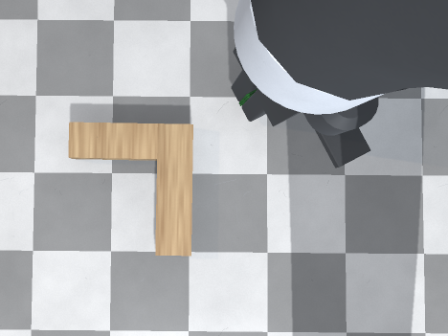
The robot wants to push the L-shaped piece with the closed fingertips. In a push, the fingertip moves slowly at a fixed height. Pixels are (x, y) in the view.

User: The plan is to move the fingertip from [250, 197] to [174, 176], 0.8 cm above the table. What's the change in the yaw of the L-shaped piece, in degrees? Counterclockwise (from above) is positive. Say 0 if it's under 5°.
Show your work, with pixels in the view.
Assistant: In the view, it goes mostly left.
The center of mass is at [149, 170].
The push's line passes through the center of mass.
Pushing left, through the center of mass, slides it with almost no turn.
Answer: 0
